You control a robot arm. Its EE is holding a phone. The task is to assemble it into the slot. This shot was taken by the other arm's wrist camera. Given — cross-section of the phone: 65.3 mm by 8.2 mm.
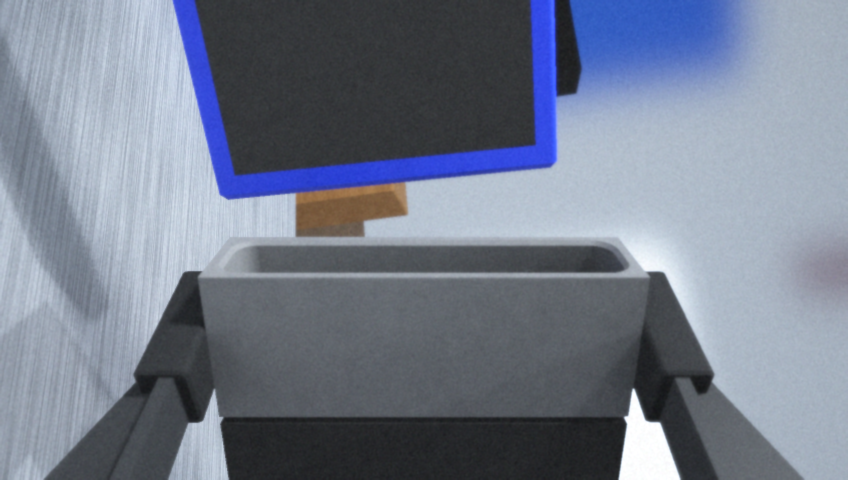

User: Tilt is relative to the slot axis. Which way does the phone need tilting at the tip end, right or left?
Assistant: Left

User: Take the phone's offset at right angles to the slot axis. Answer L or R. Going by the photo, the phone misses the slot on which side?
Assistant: L

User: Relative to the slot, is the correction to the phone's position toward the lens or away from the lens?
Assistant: Toward the lens

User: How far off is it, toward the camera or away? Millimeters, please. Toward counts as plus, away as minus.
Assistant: -15.2 mm
